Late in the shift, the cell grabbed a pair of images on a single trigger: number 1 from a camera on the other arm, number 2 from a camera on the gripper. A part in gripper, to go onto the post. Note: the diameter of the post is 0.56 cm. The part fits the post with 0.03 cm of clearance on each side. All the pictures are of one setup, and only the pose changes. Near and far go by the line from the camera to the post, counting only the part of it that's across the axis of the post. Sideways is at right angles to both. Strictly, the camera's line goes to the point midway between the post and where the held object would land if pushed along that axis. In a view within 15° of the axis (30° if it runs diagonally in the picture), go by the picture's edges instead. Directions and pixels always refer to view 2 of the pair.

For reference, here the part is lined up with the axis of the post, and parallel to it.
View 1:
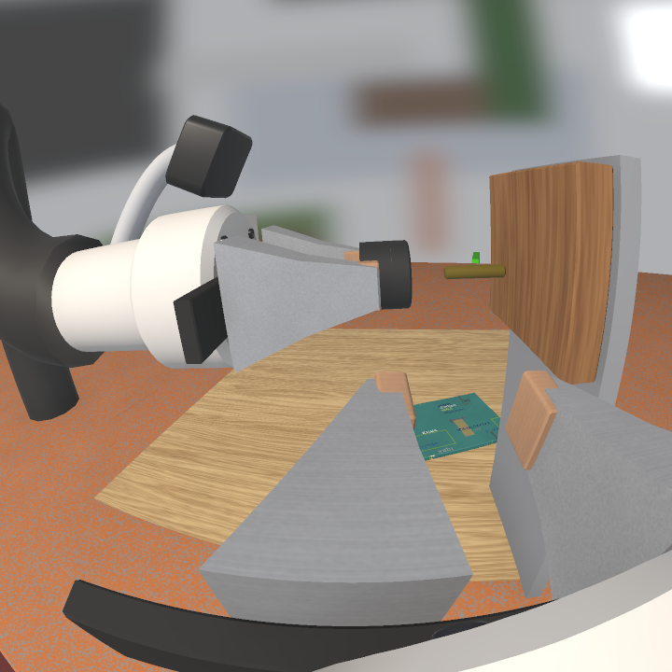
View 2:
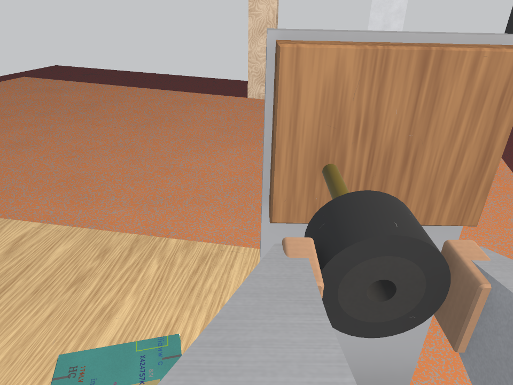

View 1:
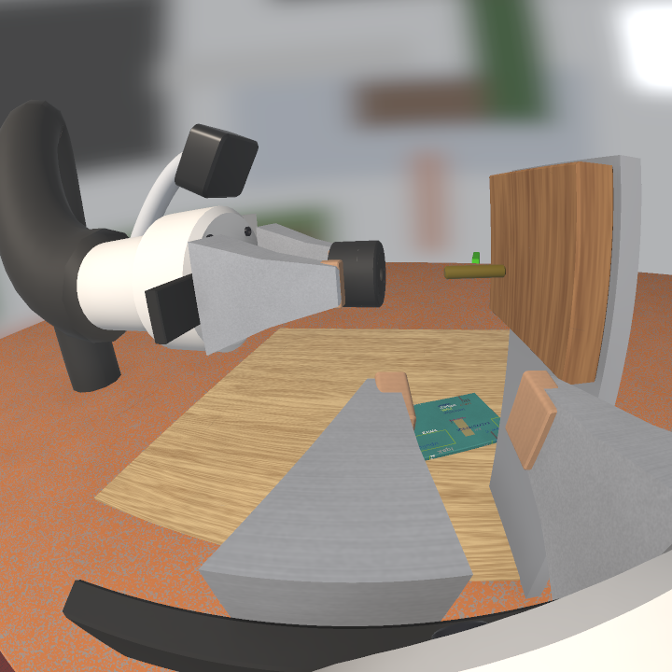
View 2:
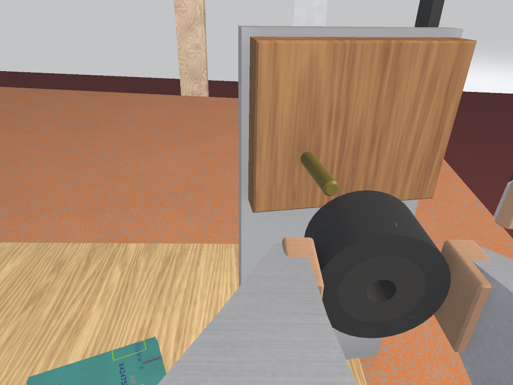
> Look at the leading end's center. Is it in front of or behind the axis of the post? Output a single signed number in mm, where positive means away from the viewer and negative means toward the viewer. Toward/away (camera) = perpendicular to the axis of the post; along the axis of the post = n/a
-2

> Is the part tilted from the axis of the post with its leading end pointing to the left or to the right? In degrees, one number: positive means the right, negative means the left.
8

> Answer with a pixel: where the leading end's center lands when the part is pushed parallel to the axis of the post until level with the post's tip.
[323, 190]

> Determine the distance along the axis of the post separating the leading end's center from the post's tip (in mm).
26

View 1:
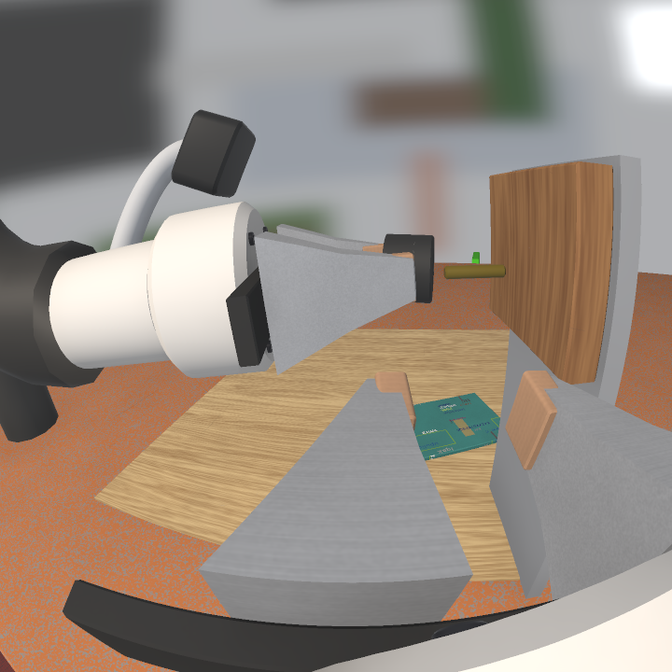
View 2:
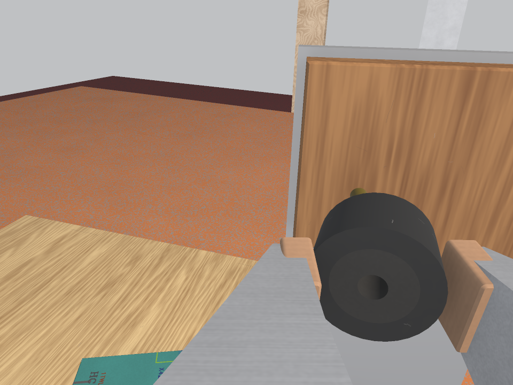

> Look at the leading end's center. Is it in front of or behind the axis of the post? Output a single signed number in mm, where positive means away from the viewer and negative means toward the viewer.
-1

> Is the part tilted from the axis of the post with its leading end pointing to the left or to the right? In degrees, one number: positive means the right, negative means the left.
9

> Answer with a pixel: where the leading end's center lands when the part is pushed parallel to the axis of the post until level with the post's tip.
[372, 232]

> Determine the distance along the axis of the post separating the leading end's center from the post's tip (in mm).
5
